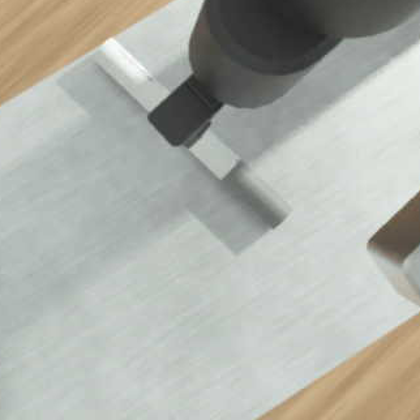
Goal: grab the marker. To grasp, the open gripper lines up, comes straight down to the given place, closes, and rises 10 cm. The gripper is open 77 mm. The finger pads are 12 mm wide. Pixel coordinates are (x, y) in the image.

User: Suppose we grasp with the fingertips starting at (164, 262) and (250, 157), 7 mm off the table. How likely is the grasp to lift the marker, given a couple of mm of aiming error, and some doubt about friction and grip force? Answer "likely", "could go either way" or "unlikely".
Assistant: could go either way
